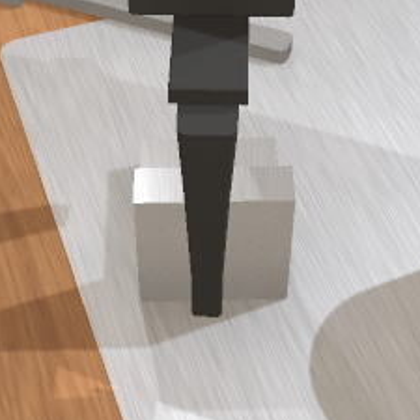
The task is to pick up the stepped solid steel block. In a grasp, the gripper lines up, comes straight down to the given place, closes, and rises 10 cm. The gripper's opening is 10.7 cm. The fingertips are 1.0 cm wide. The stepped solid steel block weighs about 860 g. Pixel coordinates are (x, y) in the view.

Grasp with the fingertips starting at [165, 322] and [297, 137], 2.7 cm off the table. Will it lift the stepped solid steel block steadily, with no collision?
No.
